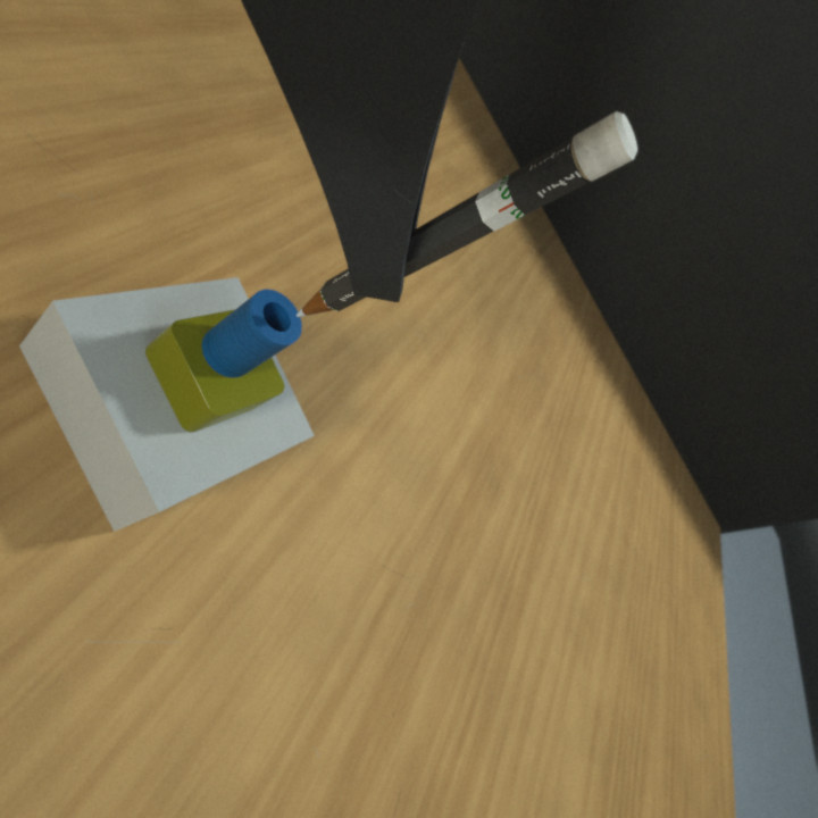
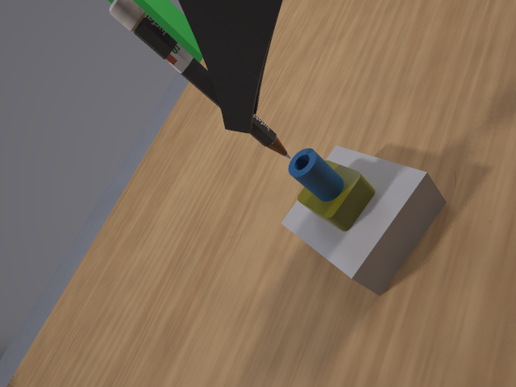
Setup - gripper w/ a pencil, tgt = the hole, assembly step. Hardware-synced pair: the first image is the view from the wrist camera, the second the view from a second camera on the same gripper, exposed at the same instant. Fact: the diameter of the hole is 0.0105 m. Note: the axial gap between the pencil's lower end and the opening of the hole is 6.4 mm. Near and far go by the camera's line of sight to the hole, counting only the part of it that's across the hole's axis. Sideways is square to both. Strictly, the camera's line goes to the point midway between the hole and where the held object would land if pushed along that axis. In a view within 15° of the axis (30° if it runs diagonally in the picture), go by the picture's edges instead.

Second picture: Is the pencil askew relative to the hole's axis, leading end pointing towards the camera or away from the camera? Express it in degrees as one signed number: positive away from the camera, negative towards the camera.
-5

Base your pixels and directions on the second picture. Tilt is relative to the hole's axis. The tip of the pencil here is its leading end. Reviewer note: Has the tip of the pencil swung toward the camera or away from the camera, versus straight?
The tip has swung 5° toward the camera.

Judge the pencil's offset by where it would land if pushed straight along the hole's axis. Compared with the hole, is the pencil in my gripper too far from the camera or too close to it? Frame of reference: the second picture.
It's too far from the camera.
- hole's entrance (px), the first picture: (277, 316)
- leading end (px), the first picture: (297, 315)
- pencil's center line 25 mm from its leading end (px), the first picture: (350, 286)
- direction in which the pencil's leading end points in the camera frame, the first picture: [-0.75, 0.23, 0.62]
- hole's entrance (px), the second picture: (301, 162)
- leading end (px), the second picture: (290, 158)
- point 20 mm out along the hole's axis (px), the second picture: (280, 142)
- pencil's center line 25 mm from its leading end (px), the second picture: (260, 131)
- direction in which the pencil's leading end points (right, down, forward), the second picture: [0.69, 0.51, 0.51]
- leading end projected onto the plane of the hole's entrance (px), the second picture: (296, 164)
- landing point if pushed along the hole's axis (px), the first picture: (285, 323)
